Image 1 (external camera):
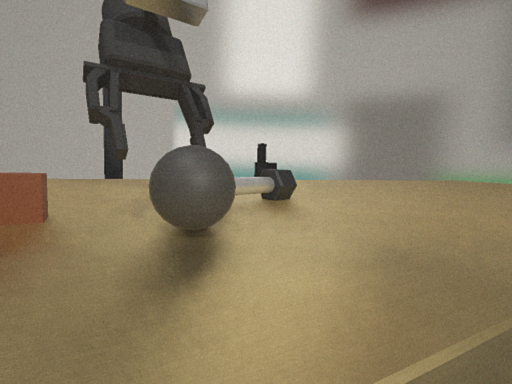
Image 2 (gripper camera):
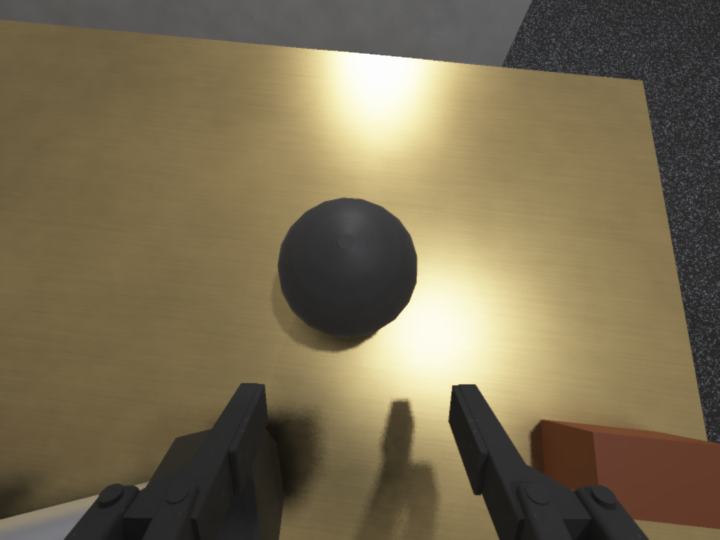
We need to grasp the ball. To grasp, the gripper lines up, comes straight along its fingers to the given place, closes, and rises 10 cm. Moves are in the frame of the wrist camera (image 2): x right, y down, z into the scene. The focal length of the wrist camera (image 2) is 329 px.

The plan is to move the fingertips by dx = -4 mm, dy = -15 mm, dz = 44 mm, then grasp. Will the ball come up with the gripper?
No.

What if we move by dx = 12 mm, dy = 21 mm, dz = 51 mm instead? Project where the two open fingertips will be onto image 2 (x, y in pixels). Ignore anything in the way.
[318, 402] and [446, 402]

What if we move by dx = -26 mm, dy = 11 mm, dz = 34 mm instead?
[232, 395] and [374, 396]

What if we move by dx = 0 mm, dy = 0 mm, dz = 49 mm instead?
[294, 363] and [423, 363]

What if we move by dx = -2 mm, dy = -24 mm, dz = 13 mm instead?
[270, 330] and [435, 330]
